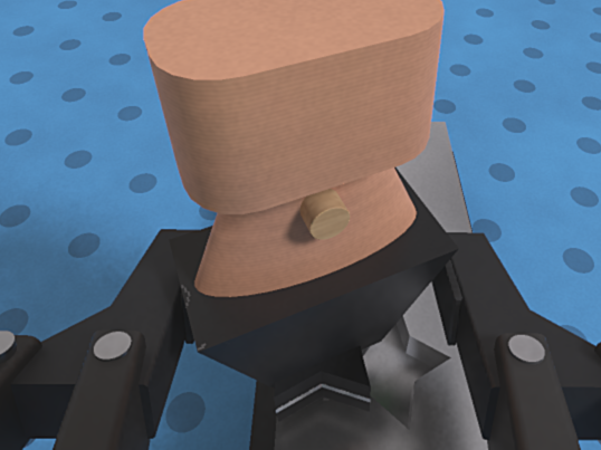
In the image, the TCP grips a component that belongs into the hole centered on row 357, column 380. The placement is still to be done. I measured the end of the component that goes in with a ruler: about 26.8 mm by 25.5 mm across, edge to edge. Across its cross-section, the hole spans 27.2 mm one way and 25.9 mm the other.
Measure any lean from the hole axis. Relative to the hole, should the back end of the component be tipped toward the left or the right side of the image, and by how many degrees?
Toward the right side, 2 degrees
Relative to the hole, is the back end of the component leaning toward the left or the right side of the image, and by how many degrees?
Toward the left side, 2 degrees
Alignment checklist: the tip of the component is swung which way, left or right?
right
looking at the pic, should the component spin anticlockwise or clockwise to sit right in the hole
clockwise
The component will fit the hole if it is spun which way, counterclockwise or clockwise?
clockwise
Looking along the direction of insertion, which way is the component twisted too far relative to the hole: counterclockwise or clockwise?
counterclockwise
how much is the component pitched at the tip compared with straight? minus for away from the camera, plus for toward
+2°
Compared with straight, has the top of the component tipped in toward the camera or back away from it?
It has tipped 2 degrees back away from the camera.
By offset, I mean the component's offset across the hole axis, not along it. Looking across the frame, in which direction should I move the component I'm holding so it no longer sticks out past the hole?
To the right.
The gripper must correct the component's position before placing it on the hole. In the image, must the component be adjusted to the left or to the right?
To the right
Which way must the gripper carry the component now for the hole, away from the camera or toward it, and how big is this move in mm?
Away from the camera, 2 mm.
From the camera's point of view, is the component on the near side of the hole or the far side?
The near side.
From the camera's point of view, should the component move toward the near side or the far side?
Toward the far side.
